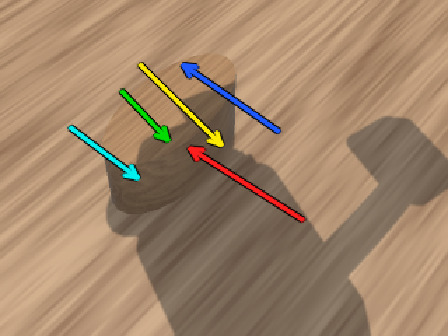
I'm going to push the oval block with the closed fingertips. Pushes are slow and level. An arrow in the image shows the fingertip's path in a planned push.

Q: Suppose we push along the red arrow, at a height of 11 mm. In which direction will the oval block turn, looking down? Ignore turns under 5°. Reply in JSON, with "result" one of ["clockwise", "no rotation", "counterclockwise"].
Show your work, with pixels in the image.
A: The push goes from [302, 219] to [190, 148].
In the image, it goes mostly left.
The center of mass is at [173, 131]. Projected to the push's height, it's at [174, 140].
The push's line passes through the center of mass.
Pushing left, through the center of mass, slides it with almost no turn.
Answer: {"result": "no rotation"}
